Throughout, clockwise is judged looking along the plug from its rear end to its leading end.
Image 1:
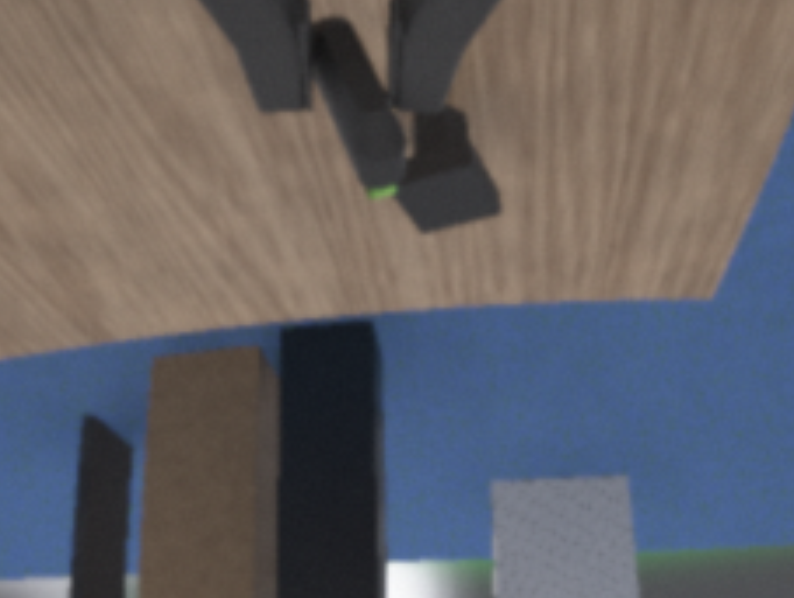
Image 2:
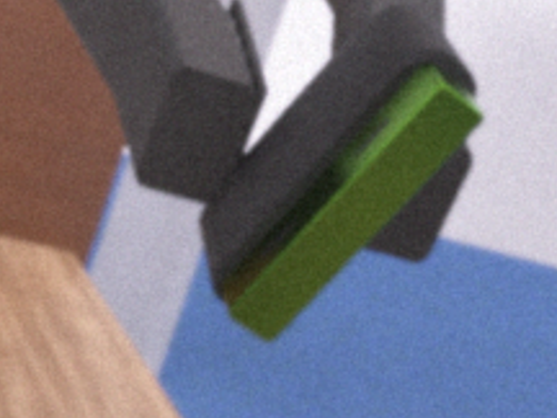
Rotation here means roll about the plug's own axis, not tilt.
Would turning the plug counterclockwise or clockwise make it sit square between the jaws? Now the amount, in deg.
20° clockwise
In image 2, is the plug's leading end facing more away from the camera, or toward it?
toward
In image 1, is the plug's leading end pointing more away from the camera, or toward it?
away
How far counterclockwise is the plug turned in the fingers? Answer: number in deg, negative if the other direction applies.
20
